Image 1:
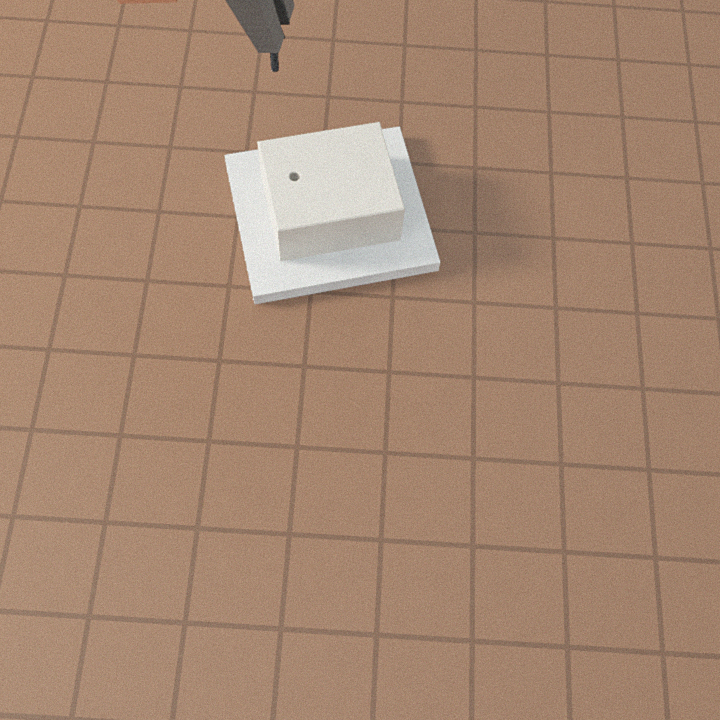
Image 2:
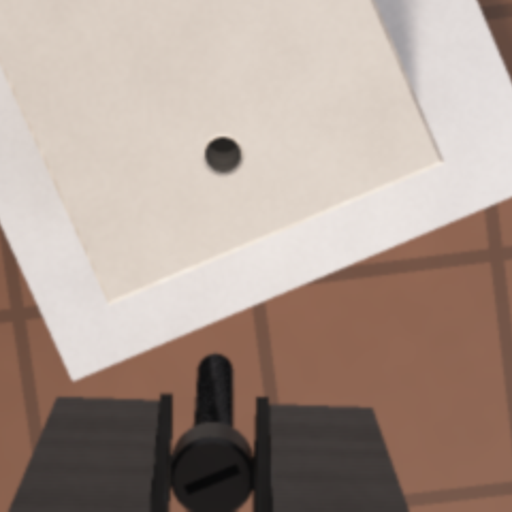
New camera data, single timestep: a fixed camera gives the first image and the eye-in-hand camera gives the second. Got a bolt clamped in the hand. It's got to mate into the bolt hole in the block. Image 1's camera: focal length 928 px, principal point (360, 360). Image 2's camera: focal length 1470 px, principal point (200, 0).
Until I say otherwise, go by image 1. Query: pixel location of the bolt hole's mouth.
(294, 176)
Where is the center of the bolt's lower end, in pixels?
(275, 69)
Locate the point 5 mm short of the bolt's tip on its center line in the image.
(274, 59)
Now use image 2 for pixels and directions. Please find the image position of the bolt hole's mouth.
(222, 155)
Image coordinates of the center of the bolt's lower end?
(215, 370)
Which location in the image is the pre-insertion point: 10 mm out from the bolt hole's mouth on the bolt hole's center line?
(222, 172)
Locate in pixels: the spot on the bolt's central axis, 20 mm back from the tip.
(212, 471)
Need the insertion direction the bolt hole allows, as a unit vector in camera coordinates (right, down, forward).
[0.02, -0.09, 1.00]
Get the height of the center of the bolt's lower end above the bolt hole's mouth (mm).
62.2 mm
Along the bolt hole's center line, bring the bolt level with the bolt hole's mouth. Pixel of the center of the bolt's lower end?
(220, 196)
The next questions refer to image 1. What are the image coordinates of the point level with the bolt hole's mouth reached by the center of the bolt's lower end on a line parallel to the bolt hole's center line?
(282, 173)
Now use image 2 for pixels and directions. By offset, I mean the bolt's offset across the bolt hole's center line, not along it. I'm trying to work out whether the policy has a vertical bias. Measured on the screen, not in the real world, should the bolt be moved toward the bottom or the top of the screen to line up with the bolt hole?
Top
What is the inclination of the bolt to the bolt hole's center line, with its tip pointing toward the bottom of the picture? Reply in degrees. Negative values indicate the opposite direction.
0.0
